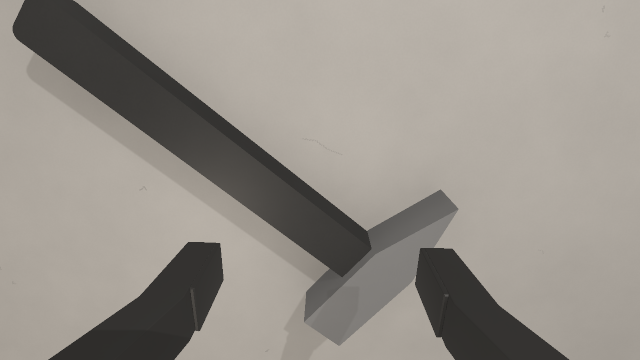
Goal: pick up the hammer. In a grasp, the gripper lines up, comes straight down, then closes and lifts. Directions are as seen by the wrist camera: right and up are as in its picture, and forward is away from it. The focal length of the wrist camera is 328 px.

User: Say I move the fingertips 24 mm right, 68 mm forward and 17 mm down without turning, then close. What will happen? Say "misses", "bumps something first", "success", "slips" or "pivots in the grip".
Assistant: success

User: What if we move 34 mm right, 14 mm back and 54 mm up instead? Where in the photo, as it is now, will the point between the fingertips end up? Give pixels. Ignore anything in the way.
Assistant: (429, 102)

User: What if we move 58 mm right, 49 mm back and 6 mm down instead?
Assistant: (603, 354)

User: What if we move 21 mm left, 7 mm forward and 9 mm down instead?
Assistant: (264, 282)

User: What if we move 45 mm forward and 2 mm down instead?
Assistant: (319, 243)
